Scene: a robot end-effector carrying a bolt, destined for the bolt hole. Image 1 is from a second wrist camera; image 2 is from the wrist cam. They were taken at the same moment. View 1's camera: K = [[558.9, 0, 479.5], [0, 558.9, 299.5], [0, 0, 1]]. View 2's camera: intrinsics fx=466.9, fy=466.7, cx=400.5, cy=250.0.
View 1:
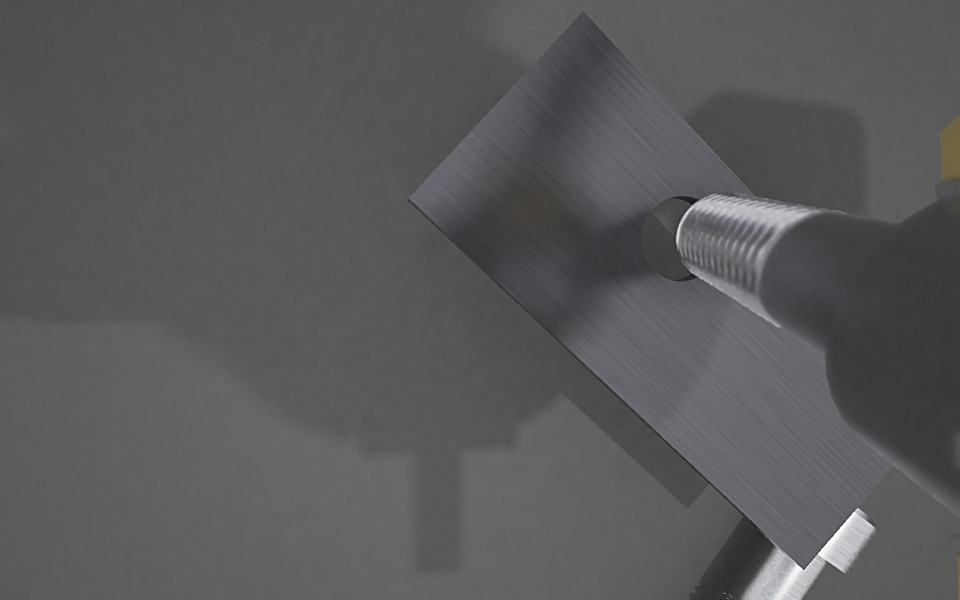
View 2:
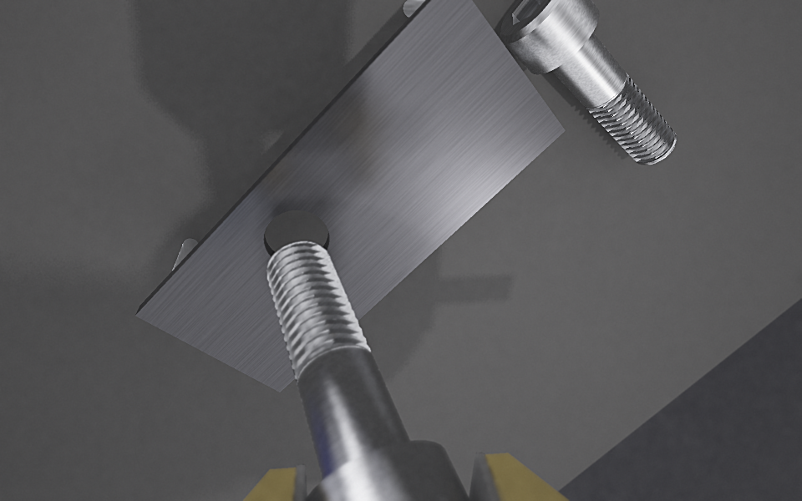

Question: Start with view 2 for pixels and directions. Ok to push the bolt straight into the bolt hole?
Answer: No. Swing the bolt's rear end 11° to the left and 10° nearer to the camera, pivoting on its tip. Then guide it straight in.
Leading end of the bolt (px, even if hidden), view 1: [718, 236]
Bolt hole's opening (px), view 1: [681, 238]
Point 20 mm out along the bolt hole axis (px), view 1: [740, 234]
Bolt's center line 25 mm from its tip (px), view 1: [786, 262]
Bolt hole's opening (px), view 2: [297, 239]
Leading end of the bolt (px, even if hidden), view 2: [298, 264]
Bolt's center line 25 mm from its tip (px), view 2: [324, 339]
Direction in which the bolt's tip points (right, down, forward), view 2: [-0.38, -0.60, 0.70]
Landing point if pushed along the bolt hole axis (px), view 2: [297, 239]
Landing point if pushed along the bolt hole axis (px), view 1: [681, 238]

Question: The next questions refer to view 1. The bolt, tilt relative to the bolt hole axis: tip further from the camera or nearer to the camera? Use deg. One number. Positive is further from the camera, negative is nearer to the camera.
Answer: 11

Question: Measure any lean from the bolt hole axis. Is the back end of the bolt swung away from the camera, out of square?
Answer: No
